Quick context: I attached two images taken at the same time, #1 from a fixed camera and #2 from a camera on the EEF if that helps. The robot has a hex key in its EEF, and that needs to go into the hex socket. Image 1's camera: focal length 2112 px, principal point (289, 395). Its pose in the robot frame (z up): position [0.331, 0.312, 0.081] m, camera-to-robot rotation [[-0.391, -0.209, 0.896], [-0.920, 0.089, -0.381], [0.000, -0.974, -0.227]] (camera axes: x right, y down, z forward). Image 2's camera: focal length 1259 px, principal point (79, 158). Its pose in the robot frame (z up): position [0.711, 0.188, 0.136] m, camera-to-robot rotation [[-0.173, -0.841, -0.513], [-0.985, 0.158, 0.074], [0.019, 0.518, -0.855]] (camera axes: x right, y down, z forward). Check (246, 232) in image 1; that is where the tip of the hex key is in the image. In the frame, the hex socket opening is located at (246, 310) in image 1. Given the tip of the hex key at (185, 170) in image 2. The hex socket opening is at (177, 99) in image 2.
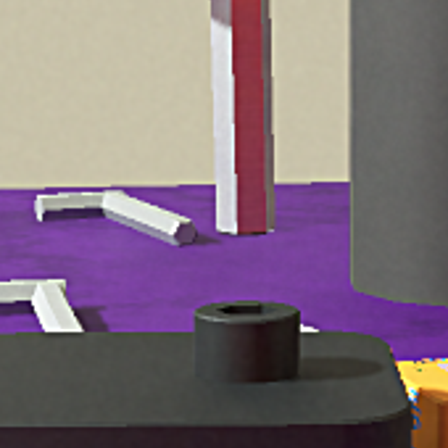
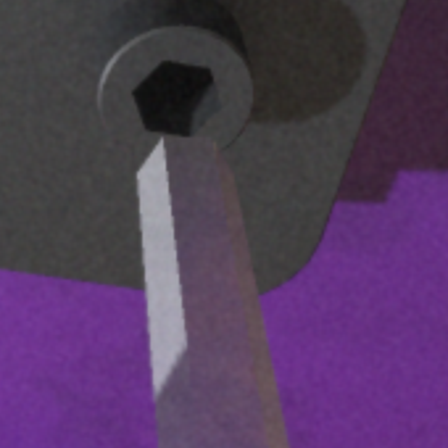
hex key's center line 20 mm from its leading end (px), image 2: (201, 290)
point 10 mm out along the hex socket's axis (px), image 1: (246, 249)
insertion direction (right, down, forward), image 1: [0.00, 0.97, 0.23]
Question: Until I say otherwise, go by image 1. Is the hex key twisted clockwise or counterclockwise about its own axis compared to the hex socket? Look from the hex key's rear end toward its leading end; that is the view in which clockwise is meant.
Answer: counterclockwise
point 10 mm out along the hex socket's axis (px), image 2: (185, 146)
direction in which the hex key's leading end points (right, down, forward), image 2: [0.00, -0.51, 0.86]
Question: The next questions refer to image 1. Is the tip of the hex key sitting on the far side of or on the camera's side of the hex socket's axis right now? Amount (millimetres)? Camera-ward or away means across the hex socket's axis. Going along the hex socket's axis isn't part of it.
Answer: 1 mm to the camera's side
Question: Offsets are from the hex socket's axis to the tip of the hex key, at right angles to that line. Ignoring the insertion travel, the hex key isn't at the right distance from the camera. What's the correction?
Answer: Move it farther from the camera.
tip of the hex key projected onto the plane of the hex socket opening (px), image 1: (246, 311)
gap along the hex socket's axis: 13 mm
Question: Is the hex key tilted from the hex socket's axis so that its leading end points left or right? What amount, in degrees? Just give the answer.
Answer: 1 degree right
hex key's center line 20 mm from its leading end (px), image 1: (243, 107)
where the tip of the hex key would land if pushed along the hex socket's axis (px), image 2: (174, 108)
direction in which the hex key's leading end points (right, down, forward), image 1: [0.02, 0.97, 0.22]
